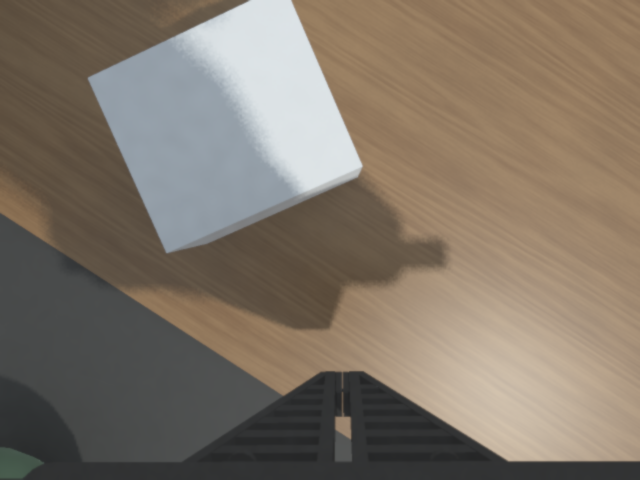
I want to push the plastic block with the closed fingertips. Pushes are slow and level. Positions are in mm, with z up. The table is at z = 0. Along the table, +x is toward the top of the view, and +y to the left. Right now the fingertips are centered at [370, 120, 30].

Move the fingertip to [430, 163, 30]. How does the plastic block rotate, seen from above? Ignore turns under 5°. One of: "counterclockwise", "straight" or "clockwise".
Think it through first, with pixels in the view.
The push goes from [342, 383] to [193, 174].
In the view, it goes mostly up.
The center of mass is at [239, 133]. Projected to the push's height, it's at [232, 128].
The push's line passes left of the center of mass.
Pushing up, left of the center of mass, turns it clockwise.
Answer: clockwise

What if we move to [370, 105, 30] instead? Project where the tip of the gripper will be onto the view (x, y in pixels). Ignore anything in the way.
[393, 383]
